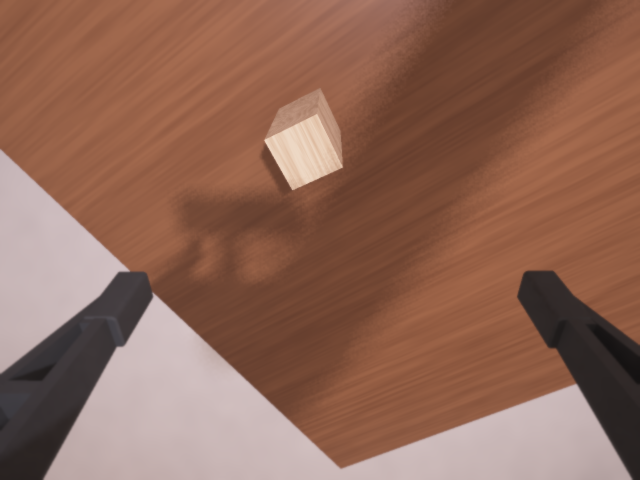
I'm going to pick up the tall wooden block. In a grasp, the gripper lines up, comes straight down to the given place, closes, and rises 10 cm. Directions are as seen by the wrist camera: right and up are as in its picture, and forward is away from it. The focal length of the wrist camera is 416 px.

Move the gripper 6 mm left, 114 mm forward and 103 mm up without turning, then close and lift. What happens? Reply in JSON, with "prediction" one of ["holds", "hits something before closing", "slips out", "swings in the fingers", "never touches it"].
{"prediction": "never touches it"}

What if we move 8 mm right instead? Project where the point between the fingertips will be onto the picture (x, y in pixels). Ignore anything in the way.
[358, 284]

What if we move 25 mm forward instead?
[330, 276]

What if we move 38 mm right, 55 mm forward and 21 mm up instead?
[419, 221]

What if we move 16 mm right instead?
[388, 285]

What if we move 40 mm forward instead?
[329, 273]

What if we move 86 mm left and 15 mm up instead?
[36, 232]

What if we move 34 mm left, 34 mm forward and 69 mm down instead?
[239, 461]

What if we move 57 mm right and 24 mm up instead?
[528, 203]
